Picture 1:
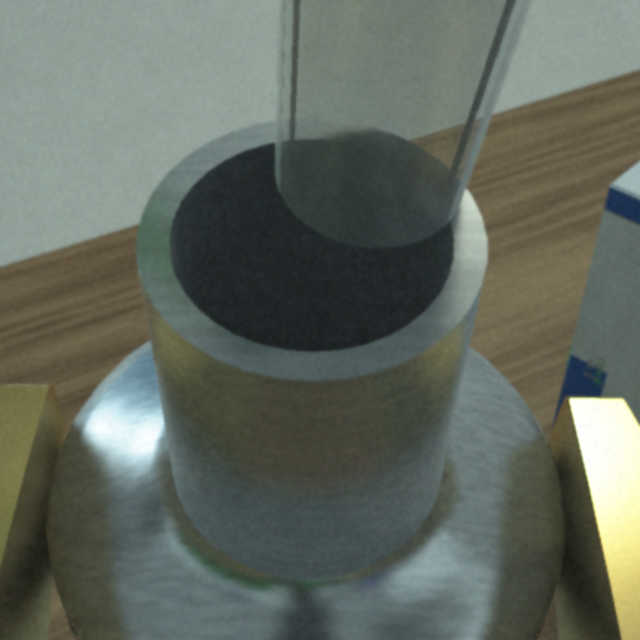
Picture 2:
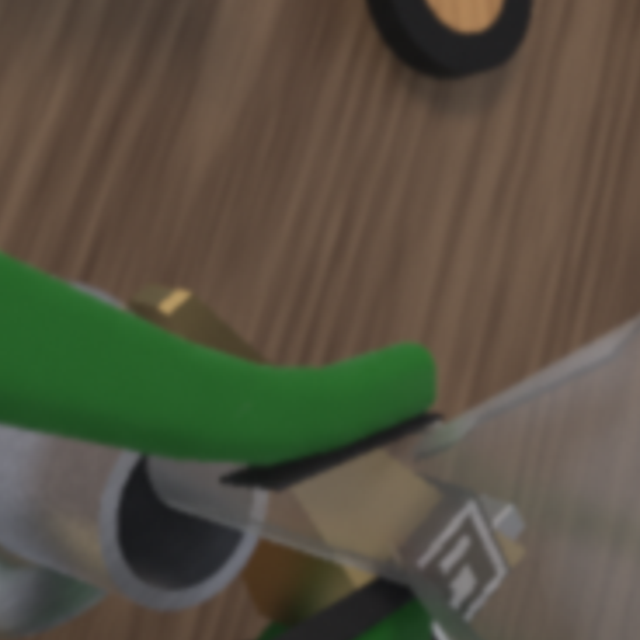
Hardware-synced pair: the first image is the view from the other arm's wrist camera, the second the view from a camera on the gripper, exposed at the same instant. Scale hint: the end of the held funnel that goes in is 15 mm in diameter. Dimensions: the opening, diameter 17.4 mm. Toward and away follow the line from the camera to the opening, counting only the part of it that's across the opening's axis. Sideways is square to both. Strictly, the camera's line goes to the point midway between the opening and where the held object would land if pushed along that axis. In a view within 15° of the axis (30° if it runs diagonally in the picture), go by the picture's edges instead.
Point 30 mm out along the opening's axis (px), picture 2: (378, 569)
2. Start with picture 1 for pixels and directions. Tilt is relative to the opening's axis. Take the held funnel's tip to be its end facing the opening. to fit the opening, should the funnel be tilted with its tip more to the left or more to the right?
right
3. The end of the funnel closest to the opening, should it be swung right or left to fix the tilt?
It should be swung right.
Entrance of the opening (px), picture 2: (187, 507)
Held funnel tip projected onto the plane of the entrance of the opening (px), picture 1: (369, 181)
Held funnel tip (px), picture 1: (369, 174)
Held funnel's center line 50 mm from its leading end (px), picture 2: (578, 537)
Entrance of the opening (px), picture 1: (311, 237)
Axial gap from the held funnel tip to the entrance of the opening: 1 mm
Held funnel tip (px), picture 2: (193, 451)
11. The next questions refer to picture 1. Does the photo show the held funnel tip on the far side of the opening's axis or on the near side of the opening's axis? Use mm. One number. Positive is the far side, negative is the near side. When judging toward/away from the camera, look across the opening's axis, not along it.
5
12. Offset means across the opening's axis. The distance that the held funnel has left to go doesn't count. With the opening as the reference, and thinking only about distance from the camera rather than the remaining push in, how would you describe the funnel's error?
Further from the camera than the target
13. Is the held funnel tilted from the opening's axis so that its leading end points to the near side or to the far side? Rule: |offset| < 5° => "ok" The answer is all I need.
ok
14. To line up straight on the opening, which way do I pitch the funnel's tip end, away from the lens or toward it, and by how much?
Toward the lens, 2.2°
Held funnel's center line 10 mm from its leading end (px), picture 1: (392, 50)
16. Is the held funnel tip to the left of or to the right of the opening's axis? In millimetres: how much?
Right, 3 mm
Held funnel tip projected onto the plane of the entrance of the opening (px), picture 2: (190, 450)
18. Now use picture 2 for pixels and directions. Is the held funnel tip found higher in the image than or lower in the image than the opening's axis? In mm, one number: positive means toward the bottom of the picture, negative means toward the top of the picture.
-6
